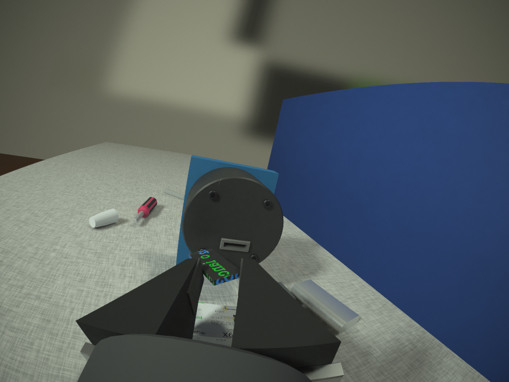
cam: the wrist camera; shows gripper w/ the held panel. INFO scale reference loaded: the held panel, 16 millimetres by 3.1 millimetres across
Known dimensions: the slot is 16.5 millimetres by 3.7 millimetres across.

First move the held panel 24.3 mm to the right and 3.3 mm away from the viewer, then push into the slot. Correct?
Not yet. Swing the held panel's back end 19° to the left and 8° away from the viewer, pivoting on its tip. Roll it 15° clockwise, as seen from its back end. Then make that move, and push it straight in.
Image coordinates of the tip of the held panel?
[200, 253]
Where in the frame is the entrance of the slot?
[235, 245]
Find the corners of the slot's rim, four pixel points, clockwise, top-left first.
[224, 242], [247, 244], [246, 249], [223, 246]
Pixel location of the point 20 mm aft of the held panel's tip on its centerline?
[210, 262]
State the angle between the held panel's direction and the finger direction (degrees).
35
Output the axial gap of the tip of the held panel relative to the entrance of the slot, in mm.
8.9
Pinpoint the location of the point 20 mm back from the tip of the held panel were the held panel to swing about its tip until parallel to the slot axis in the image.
[200, 269]
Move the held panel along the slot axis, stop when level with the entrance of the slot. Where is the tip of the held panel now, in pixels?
[200, 247]
